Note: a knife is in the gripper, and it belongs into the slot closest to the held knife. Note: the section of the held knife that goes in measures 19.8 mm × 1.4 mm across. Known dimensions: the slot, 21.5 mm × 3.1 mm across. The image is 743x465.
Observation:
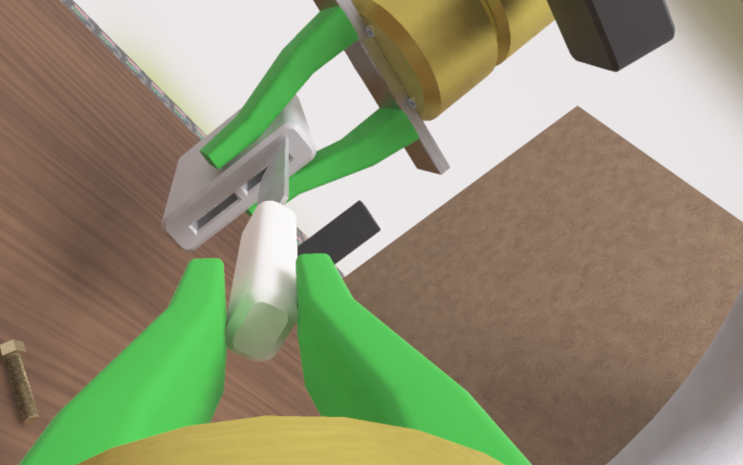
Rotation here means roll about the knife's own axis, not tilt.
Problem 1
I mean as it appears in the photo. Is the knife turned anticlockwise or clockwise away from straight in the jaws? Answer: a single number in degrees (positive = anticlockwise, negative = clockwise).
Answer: -30

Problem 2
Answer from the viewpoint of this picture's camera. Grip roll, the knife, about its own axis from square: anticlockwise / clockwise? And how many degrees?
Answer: Clockwise, 30°
